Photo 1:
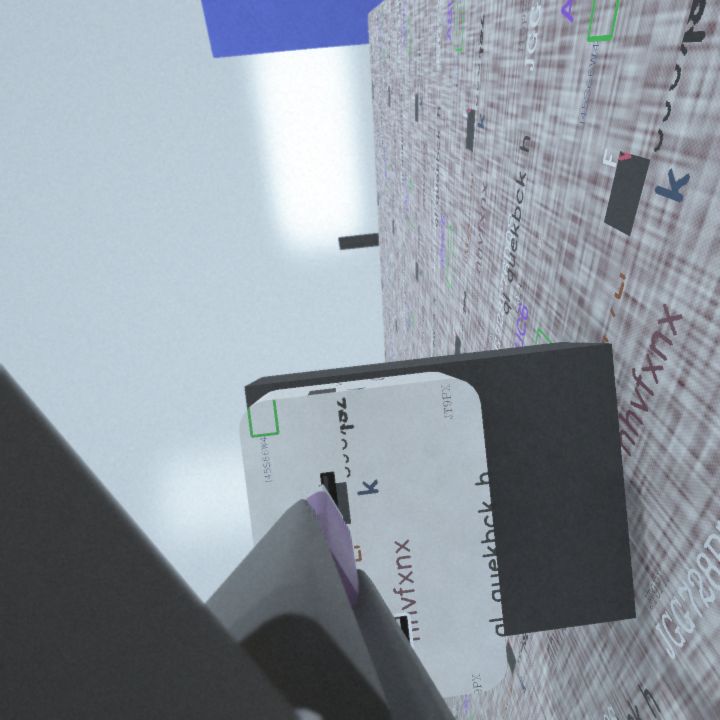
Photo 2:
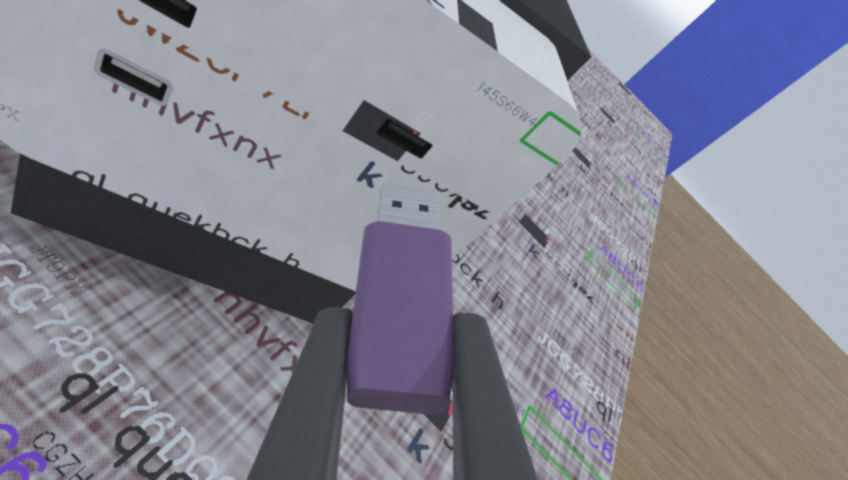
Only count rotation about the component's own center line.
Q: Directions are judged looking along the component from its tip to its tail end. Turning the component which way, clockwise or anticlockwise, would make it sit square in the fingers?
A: Clockwise

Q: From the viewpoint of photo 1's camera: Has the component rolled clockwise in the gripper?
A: Yes

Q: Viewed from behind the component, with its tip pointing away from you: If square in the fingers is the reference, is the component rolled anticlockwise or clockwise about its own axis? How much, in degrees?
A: Clockwise, 7.7 deg
